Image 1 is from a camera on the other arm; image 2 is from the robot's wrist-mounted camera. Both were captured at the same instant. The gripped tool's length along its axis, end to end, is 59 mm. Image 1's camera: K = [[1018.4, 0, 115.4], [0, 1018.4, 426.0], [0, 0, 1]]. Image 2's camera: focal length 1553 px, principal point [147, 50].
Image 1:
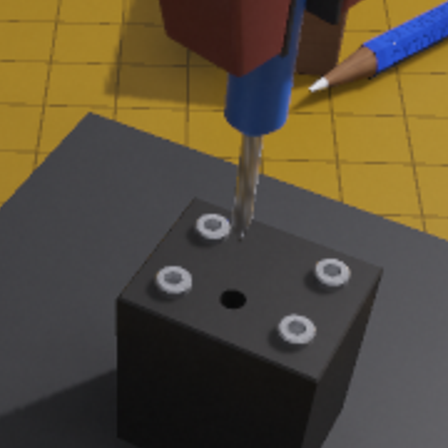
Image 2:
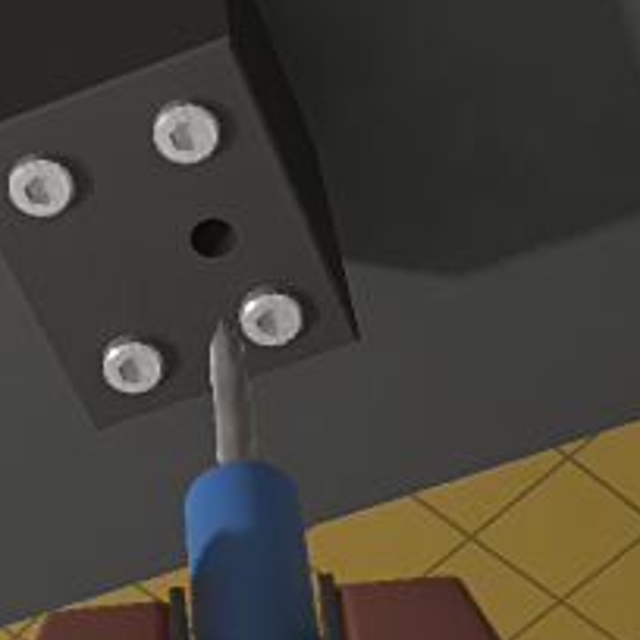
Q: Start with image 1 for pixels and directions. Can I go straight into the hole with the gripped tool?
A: Yes. It's lined up and straight, so slide it straight in.
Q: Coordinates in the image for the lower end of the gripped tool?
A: [239, 241]
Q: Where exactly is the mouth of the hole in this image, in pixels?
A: [232, 299]
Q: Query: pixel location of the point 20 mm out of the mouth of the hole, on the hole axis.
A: [248, 179]
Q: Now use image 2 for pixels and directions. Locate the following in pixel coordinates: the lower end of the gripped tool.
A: [224, 319]
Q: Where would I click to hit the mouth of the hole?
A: [213, 238]
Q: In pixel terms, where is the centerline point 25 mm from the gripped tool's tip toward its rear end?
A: [250, 585]
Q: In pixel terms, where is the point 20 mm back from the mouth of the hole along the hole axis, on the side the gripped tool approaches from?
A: [229, 406]
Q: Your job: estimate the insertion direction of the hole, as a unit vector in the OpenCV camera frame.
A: [-0.02, -0.43, 0.90]
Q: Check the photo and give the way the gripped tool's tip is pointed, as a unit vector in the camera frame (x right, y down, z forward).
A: [-0.01, -0.43, 0.90]
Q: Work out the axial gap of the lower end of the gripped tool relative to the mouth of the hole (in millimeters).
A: 10.4 mm
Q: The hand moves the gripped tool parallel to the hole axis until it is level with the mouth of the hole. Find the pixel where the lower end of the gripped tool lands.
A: [215, 238]
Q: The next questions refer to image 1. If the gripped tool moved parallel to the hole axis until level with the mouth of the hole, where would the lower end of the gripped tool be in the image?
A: [231, 300]
